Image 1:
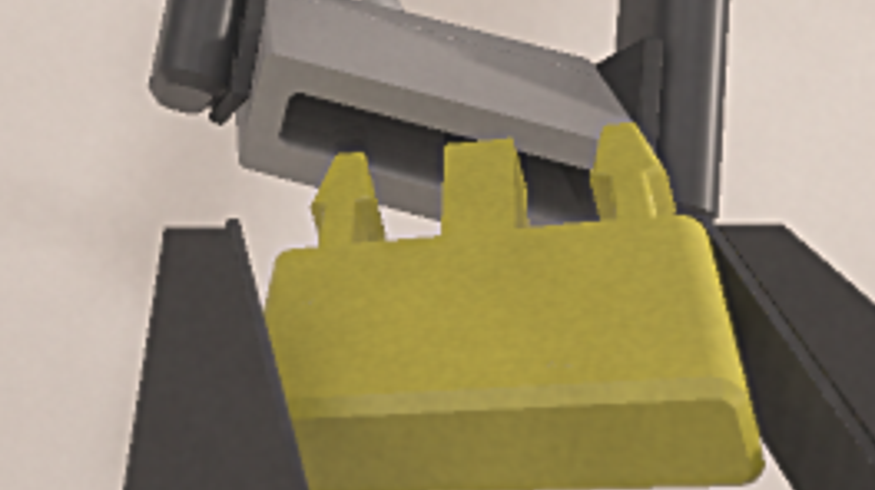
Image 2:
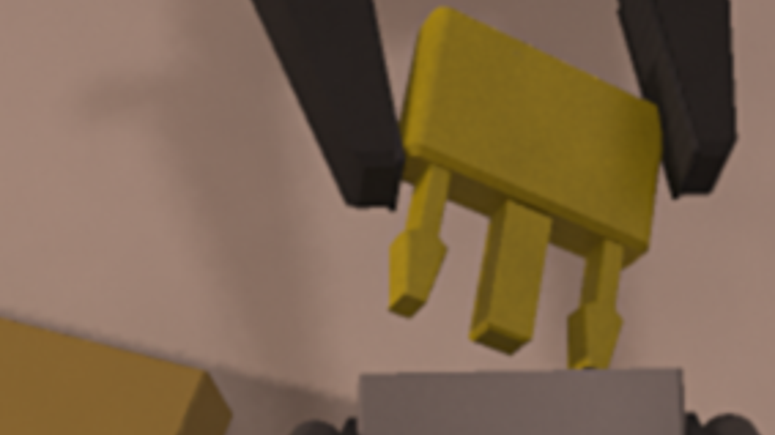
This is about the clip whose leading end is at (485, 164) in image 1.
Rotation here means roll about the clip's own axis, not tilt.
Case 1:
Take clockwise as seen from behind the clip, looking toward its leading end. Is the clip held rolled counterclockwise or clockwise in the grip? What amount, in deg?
16.2° counterclockwise
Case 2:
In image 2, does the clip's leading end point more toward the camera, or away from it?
toward
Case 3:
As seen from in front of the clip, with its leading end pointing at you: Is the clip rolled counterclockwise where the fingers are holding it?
no
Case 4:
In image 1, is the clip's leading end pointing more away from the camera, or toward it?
away
